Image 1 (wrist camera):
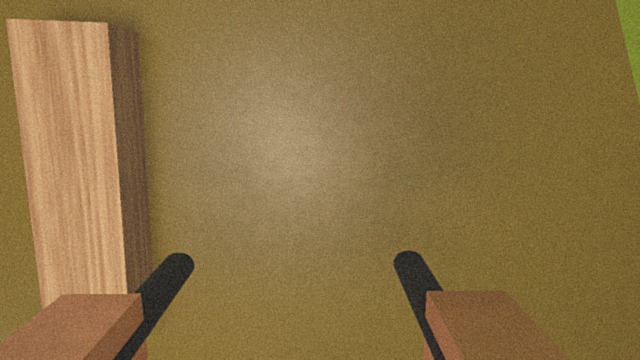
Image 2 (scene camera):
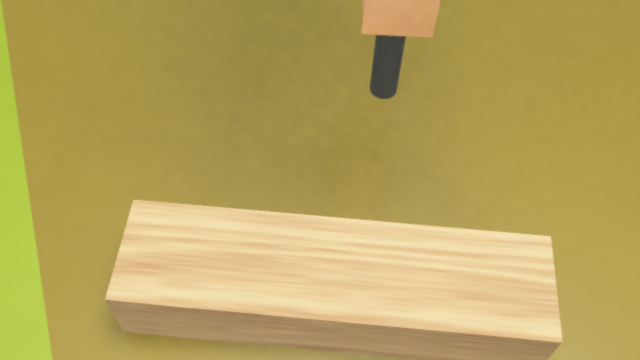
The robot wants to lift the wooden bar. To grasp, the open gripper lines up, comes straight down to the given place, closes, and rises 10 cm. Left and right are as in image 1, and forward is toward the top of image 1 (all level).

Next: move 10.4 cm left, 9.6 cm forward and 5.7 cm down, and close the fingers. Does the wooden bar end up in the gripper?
Yes

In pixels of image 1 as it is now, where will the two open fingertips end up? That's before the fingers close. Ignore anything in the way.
(2, 29) and (163, 28)

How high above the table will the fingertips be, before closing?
0.7 cm

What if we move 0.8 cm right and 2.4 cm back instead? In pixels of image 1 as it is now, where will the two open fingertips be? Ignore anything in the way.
(220, 317) and (410, 315)

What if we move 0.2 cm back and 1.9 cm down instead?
(209, 249) and (384, 247)
